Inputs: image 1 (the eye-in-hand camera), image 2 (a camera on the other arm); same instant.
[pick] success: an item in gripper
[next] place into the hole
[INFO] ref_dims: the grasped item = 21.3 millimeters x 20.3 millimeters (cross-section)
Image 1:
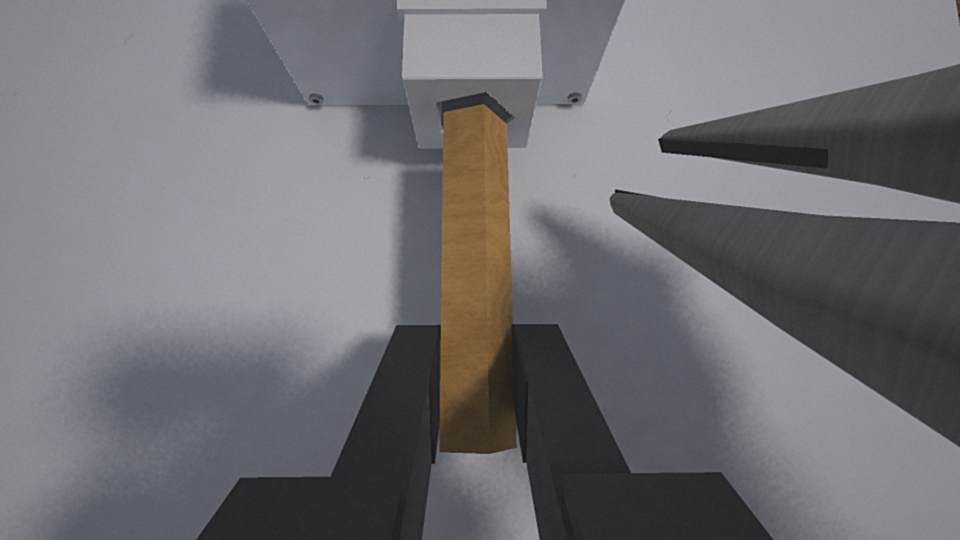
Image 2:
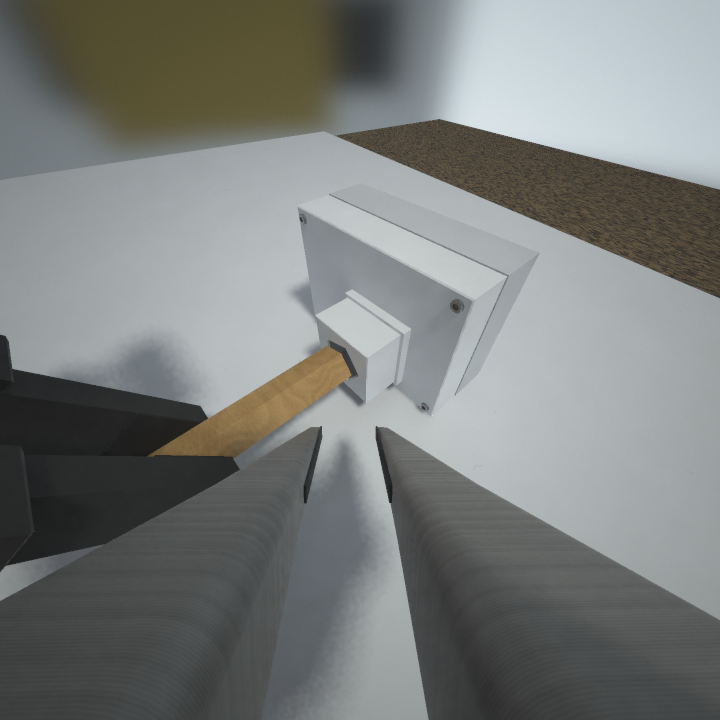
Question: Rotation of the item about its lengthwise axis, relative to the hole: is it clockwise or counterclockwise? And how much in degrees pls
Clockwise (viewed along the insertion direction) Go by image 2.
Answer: 0°
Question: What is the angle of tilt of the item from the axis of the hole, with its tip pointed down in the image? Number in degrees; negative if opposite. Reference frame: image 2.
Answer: 0
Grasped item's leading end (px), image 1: (472, 124)
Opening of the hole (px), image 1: (472, 118)
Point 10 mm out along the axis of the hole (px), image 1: (472, 145)
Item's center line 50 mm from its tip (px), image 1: (473, 272)
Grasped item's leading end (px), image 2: (338, 363)
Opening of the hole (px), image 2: (341, 360)
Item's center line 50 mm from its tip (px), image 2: (254, 418)
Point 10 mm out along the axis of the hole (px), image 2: (326, 370)
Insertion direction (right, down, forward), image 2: [0.74, -0.51, 0.43]
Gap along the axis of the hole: 2 mm
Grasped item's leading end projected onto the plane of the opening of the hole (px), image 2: (341, 360)
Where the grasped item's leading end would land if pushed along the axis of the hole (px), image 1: (472, 118)
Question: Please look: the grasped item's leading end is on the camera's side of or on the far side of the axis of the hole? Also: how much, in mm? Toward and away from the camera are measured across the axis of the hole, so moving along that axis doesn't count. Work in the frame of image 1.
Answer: 0 mm
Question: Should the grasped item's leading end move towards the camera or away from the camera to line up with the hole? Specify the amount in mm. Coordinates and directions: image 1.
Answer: 0 mm
